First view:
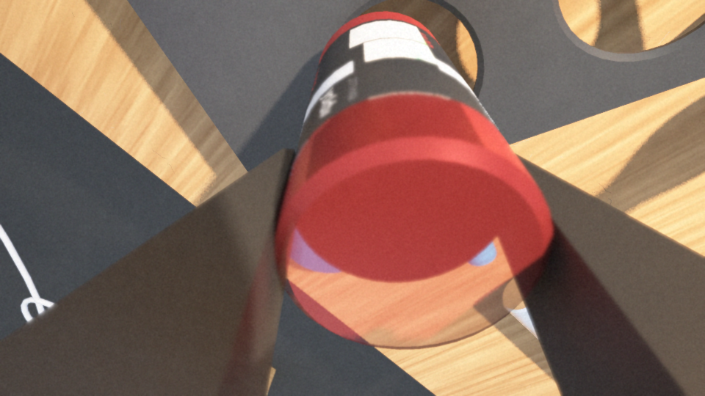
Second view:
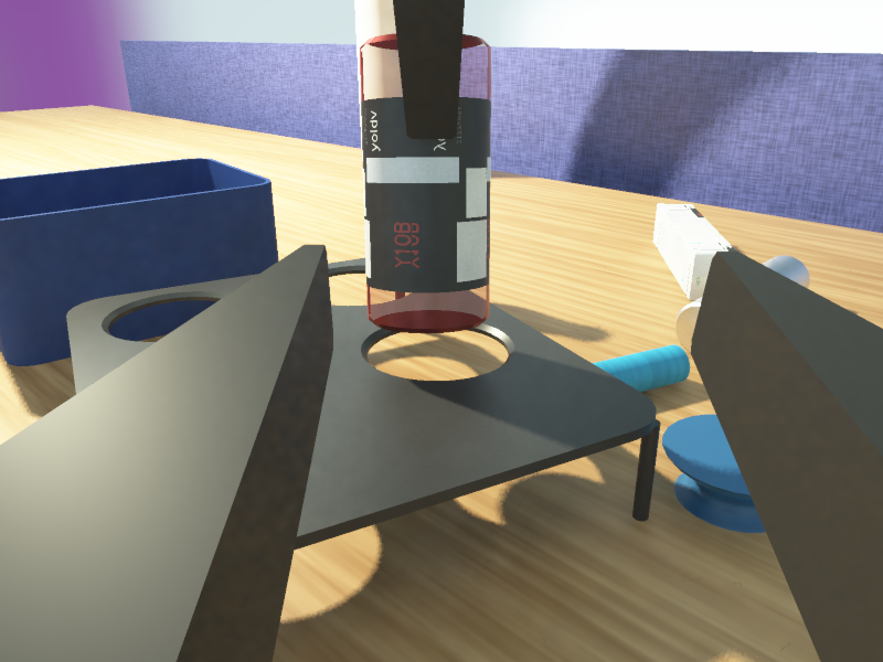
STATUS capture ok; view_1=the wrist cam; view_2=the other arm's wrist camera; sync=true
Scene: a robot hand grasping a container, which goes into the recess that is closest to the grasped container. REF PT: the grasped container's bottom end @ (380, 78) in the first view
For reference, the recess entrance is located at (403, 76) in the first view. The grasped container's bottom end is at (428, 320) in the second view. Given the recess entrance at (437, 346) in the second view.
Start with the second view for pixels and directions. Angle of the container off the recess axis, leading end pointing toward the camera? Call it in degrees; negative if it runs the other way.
10

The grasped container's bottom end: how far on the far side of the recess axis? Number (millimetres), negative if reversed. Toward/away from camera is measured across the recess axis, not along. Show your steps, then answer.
The second view: leading end at (428, 320), recess at (437, 346)
The first view: leading end at (380, 78), recess at (403, 76)
Let g be the gap along the axis, d the offset away from the second view's camera, and s the offset to the right in the second view
s ≈ -3.1 mm
In the second view it looks 8.6 mm out along the axis: 0.91 g + 0.41 d = 8.6
In the first view it looks -7.0 mm across the axis (right is positive): 0.99 d + 0.17 s = -7.0
Solving: g = 12.4 mm, d = -6.5 mm
Final answer: -6.5

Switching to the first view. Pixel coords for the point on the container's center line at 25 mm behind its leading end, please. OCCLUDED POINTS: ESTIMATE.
(385, 107)

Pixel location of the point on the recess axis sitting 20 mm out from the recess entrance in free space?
(398, 96)

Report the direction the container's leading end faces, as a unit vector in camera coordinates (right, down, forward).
[0.00, -0.56, 0.83]

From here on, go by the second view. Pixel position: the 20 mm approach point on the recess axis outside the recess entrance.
(437, 293)

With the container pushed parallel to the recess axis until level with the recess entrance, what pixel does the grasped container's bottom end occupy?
(429, 354)

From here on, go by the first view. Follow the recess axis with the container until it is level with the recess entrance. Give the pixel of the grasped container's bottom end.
(384, 67)
